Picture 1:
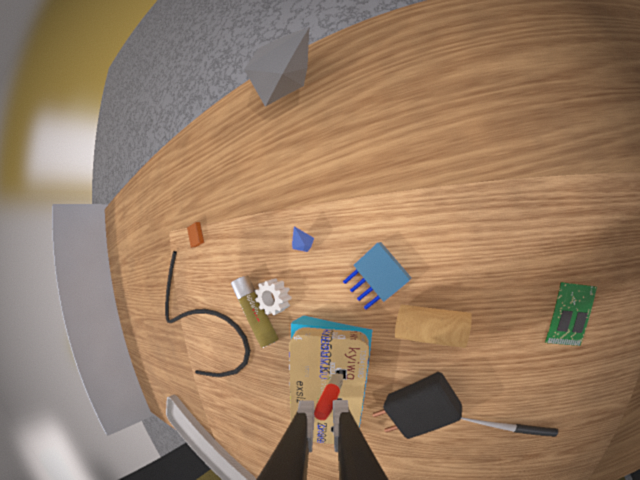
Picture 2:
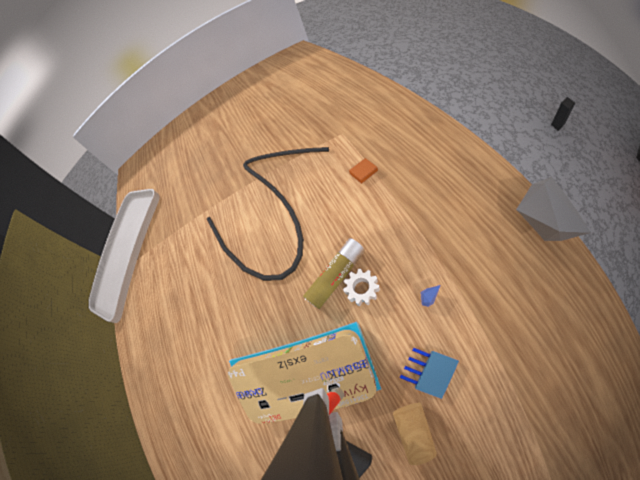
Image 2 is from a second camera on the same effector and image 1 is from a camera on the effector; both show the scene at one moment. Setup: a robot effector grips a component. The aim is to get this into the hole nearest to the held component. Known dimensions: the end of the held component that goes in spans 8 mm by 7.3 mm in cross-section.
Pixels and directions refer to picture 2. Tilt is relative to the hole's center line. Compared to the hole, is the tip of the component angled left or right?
Right.
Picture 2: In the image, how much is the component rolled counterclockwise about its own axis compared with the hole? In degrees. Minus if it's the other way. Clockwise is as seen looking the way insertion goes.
+4
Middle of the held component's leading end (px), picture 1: (338, 377)
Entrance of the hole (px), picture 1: (340, 374)
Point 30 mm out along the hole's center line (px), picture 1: (337, 398)
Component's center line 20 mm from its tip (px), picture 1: (329, 397)
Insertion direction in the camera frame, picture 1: [0.14, -0.07, 0.99]
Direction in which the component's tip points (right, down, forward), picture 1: [0.33, -0.21, 0.92]
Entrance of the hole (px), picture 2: (333, 388)
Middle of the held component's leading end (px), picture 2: (337, 392)
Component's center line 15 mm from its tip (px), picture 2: (331, 399)
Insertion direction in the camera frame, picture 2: [0.13, 0.08, 0.99]
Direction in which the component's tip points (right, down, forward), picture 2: [0.34, 0.20, 0.92]
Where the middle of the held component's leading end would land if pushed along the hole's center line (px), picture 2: (339, 385)
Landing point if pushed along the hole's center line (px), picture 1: (339, 368)
